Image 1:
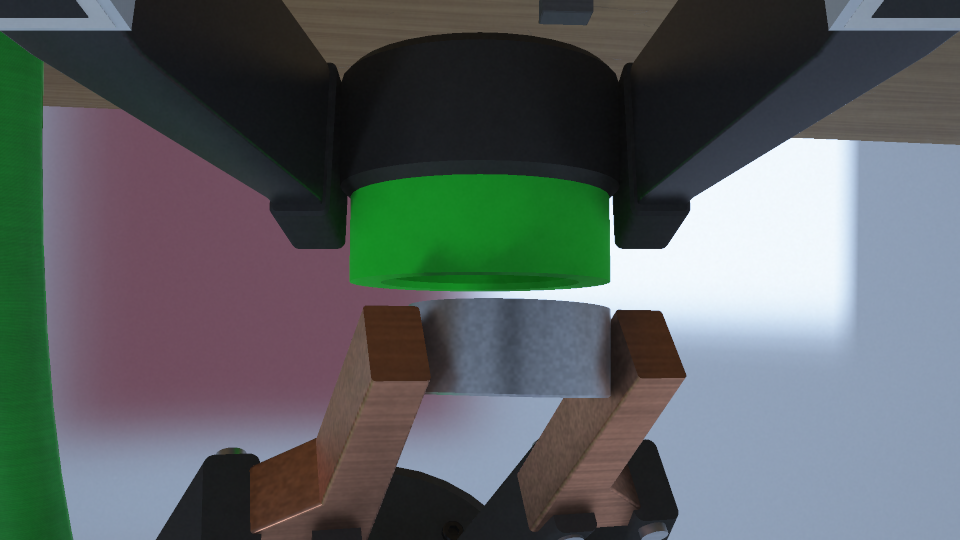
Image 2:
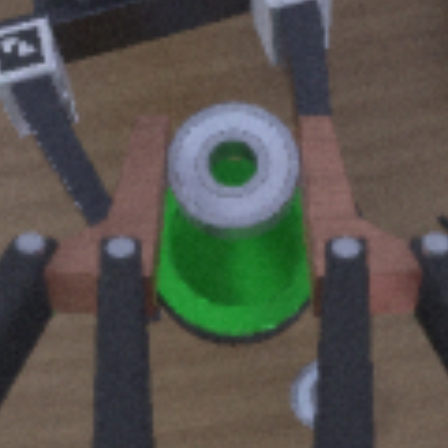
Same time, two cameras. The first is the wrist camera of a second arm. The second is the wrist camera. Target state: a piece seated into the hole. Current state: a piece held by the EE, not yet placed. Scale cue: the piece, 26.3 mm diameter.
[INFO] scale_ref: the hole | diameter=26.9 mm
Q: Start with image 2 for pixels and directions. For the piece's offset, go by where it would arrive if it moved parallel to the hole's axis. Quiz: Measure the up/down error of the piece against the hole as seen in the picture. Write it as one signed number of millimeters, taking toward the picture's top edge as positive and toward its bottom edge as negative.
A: +12.9 mm

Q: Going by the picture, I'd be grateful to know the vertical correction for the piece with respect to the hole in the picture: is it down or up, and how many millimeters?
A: Down, 12.9 mm

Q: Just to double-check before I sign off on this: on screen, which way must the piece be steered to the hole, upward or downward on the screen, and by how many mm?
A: Downward, 12.9 mm

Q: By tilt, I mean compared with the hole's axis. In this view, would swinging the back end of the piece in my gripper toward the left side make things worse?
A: Yes

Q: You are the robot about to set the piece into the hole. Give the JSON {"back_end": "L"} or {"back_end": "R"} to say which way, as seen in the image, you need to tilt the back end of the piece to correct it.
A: {"back_end": "R"}

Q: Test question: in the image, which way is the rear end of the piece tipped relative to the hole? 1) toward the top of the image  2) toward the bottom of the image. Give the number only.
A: 1

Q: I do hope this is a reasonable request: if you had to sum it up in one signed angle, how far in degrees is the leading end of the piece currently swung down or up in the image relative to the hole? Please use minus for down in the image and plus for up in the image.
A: -2°
